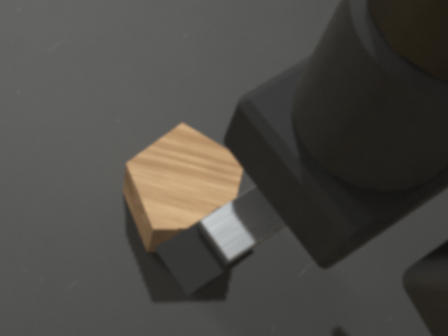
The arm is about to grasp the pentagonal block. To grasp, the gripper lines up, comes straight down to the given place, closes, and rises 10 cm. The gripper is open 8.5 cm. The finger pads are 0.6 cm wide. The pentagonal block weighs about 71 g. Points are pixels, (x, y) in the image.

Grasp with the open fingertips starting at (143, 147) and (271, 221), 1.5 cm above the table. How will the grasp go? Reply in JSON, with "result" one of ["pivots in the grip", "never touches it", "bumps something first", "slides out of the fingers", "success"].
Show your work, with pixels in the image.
Way in: clear.
The fingers overlap it by 2.8 cm from their tips.
Width at the pads: 4.8 cm
Once gripped, the pads press on it about 20° from head-on.
Weight: about 71 g
Center of mass: (182, 193), 1.6 cm horizontally from the middle of where it's gripped
The pads can hold that.
Answer: {"result": "success"}
